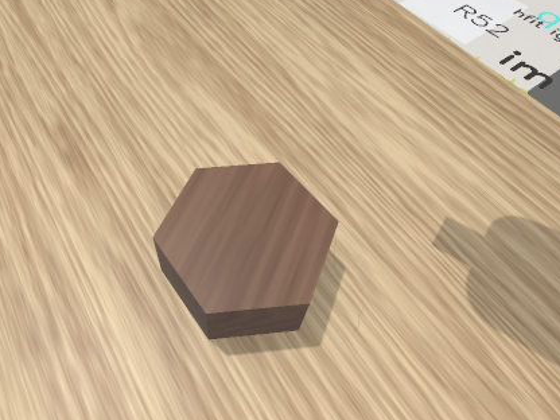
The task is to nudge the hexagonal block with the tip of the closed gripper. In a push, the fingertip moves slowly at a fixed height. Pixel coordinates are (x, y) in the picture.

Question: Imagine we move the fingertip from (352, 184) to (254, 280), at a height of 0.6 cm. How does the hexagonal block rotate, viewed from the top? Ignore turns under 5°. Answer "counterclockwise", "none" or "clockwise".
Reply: clockwise
